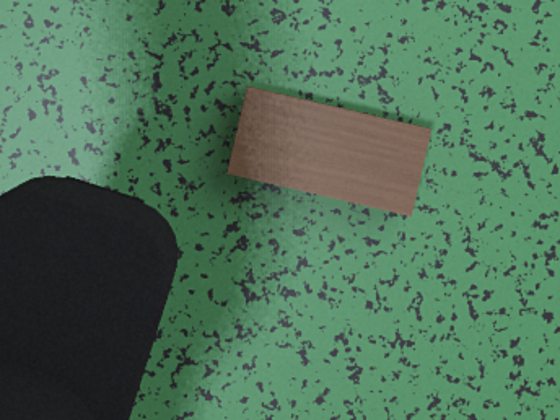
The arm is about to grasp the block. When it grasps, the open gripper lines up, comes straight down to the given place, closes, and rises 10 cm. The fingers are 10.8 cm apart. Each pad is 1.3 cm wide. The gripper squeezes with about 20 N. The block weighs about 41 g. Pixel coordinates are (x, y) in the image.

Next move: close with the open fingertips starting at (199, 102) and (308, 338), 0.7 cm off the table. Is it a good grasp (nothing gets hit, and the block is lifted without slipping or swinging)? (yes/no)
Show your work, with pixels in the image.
Way in: clear.
The fingers overlap it by 1.7 cm from their tips.
They only catch its edge, so the first finger pushes it aside.
Answer: no
